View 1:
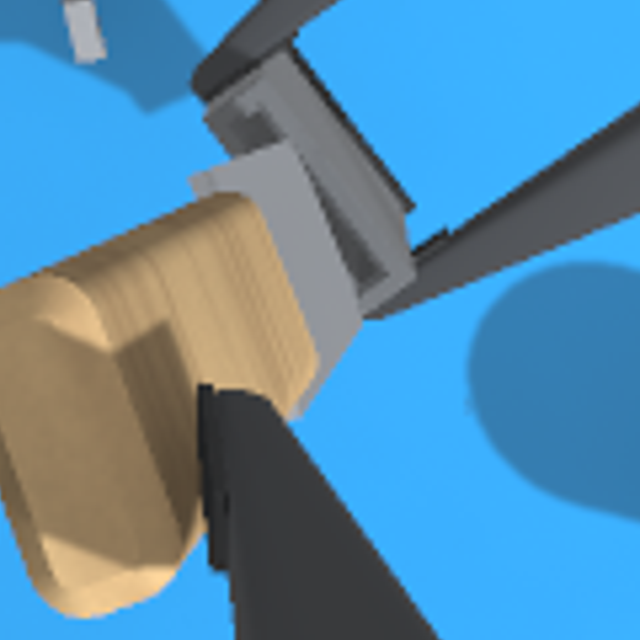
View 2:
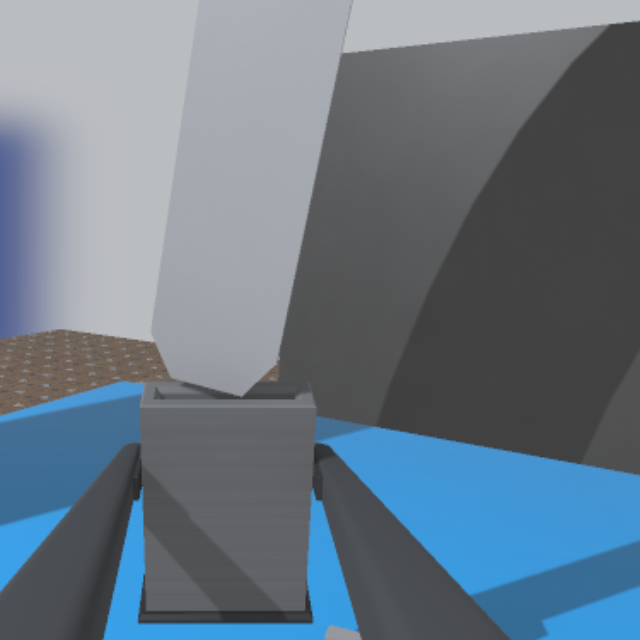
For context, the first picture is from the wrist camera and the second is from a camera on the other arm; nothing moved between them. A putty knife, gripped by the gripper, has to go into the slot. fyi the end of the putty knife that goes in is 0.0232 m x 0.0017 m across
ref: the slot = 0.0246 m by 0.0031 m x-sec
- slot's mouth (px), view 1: (308, 199)
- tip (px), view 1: (325, 228)
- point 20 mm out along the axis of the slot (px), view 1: (307, 233)
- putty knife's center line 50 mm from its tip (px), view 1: (275, 269)
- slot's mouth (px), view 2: (227, 392)
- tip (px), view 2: (206, 386)
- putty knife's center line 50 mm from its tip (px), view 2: (255, 106)
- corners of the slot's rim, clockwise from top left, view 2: (160, 388), (294, 388), (296, 397), (159, 396)
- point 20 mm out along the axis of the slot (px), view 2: (229, 288)
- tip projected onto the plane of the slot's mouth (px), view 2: (206, 391)
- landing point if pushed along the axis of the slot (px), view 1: (325, 226)

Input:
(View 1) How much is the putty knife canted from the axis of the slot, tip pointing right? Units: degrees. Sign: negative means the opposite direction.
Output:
6

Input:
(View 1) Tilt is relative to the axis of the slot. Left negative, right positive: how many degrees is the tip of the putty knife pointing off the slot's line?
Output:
6°

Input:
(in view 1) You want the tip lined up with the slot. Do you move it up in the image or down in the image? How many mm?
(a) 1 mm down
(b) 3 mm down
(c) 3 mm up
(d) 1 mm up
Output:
c

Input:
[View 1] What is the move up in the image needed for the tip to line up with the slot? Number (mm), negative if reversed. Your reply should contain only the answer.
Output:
3

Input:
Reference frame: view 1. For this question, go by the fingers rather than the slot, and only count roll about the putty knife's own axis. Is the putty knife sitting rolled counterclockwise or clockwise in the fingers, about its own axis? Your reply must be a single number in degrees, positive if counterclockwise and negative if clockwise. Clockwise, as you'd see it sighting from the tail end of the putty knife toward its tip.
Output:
23

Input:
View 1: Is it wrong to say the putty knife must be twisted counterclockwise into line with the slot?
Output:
No

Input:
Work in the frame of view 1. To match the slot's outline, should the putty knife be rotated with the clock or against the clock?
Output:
against

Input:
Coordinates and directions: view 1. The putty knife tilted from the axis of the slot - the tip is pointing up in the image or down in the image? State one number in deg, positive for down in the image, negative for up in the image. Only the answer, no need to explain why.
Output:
7

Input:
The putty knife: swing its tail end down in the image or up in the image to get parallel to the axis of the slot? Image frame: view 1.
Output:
down

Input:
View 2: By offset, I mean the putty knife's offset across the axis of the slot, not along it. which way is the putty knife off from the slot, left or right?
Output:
left

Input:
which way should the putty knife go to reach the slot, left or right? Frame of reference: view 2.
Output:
right
